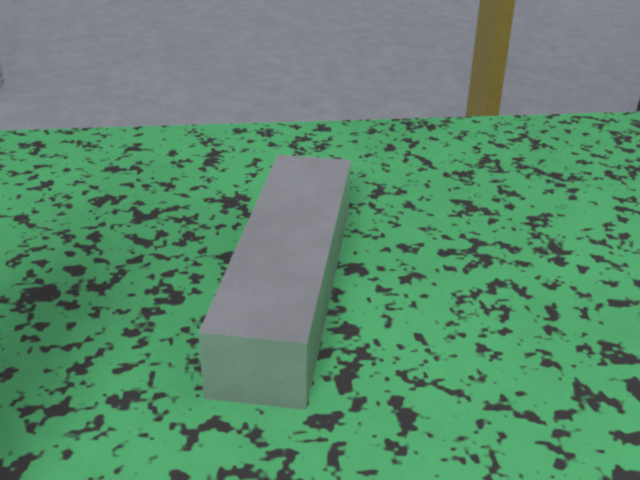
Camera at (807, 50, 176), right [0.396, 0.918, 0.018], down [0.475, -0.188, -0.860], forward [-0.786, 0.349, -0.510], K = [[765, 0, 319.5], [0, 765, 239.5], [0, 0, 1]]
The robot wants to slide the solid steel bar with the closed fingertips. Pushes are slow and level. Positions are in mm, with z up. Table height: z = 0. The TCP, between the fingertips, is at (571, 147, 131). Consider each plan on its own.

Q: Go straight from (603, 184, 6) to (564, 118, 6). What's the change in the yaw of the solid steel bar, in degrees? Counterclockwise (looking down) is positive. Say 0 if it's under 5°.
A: -37

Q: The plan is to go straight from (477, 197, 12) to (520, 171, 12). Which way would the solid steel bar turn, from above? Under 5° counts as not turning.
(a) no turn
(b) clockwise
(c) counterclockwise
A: a

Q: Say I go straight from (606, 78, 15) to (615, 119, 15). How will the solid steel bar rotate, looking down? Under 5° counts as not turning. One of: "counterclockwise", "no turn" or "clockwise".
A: counterclockwise

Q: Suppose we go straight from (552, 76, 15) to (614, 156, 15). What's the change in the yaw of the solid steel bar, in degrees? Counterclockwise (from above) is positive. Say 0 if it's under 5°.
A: 44

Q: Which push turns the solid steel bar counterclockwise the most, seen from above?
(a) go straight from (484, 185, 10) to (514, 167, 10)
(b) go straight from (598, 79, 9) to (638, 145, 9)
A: (b)
